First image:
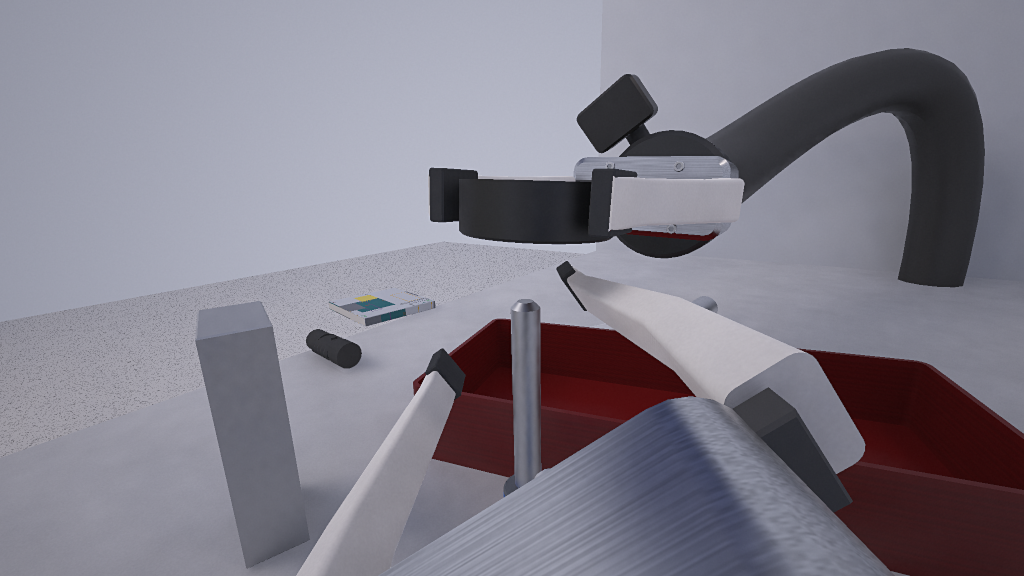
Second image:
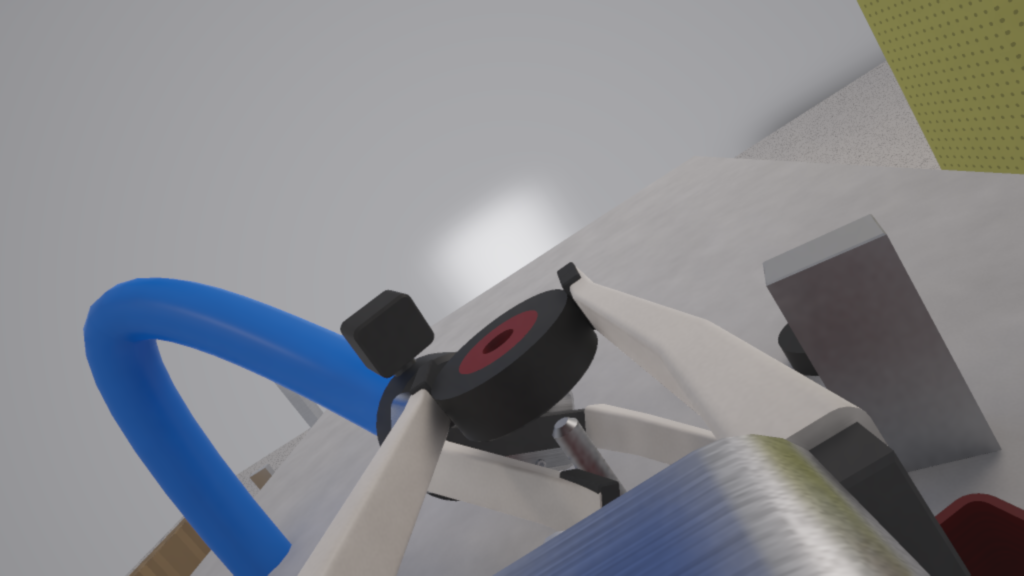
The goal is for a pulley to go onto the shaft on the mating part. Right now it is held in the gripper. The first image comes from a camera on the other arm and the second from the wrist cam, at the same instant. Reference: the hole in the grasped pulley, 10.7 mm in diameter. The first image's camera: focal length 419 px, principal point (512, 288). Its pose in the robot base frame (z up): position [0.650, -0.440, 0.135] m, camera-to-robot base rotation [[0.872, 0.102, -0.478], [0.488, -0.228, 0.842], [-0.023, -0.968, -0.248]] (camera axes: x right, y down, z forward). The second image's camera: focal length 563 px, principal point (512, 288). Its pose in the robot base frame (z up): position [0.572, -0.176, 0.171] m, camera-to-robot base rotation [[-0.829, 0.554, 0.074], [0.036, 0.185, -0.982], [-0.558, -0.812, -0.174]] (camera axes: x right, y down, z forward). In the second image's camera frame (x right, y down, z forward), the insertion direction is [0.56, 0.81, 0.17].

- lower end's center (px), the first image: (535, 234)
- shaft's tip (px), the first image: (525, 301)
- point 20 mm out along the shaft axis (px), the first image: (524, 233)
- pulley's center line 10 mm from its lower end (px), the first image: (537, 200)
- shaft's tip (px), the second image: (561, 422)
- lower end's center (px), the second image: (530, 383)
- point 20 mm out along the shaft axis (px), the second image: (524, 370)
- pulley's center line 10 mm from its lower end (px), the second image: (509, 356)
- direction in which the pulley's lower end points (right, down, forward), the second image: [0.59, 0.78, 0.21]
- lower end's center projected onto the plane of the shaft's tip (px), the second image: (566, 434)
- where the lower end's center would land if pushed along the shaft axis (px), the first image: (536, 293)
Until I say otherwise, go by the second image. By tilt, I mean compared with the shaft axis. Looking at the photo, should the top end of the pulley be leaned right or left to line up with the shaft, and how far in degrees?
Right, 3°
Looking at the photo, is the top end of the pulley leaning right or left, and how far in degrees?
Left, 3°
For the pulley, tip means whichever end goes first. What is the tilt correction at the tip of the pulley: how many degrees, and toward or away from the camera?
2° toward the camera
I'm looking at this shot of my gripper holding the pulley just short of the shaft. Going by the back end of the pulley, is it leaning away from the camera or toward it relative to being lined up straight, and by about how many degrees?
Toward the camera, 2°
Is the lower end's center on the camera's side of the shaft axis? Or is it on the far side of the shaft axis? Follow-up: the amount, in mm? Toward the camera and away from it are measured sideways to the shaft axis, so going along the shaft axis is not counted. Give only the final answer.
8.6 mm to the camera's side
